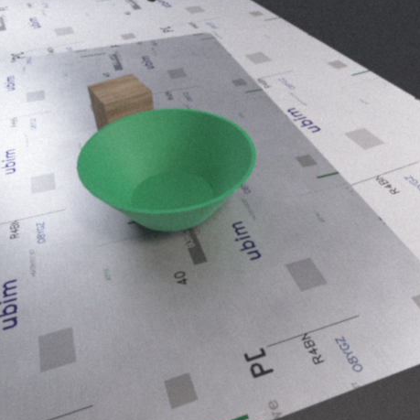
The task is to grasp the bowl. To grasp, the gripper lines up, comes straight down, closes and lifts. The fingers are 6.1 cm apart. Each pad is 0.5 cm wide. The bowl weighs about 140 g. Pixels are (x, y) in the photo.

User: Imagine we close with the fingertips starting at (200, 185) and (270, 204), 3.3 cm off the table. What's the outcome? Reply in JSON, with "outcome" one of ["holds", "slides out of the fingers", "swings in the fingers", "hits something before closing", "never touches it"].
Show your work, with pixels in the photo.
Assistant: Way in: clear.
The fingers overlap it by 1.9 cm from their tips.
Width at the pads: 1.5 cm
Once gripped, the pads press on it about 20° from head-on.
Weight: about 140 g
Center of mass: (170, 180), 6.6 cm horizontally from the middle of where it's gripped
That's more twist than the pads can resist.
Answer: {"outcome": "swings in the fingers"}
